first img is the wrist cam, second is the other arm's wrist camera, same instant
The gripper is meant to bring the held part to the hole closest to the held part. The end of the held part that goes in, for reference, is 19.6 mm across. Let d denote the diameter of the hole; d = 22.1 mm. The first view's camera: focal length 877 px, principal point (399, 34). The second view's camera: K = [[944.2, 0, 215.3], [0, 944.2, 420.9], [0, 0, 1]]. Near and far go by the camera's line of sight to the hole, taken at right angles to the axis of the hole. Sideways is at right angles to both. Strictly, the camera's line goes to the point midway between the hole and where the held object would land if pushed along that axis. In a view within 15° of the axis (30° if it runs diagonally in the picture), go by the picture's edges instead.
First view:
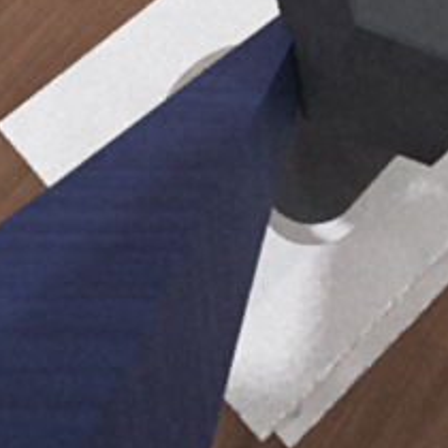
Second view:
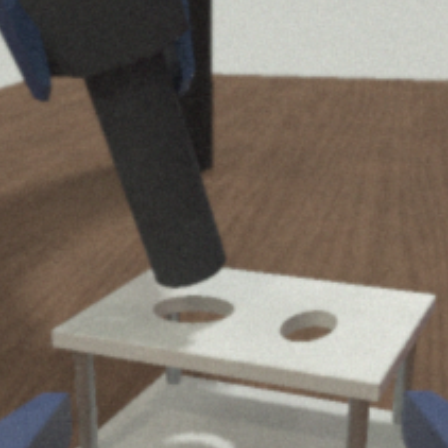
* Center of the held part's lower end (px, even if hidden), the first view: (310, 174)
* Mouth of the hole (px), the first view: (314, 190)
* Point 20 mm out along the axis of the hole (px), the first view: (301, 157)
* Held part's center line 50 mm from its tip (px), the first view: (382, 66)
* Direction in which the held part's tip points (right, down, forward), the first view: [-0.29, 0.44, 0.85]
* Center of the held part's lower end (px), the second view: (191, 271)
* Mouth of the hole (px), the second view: (193, 308)
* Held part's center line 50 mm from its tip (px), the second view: (129, 82)
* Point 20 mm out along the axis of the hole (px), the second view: (193, 235)
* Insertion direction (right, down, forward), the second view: [0.00, 0.90, 0.44]
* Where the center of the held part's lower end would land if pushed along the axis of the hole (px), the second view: (192, 308)
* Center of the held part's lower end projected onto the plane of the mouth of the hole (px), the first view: (315, 190)

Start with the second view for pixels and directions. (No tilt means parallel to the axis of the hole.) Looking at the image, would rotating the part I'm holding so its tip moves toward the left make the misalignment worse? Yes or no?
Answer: No

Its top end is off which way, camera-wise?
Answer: Toward the camera.

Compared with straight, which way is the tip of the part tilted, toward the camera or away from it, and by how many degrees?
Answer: Away from the camera, 7°

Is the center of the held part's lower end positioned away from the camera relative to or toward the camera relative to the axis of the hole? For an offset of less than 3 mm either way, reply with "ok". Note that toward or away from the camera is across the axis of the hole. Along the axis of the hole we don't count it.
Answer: ok
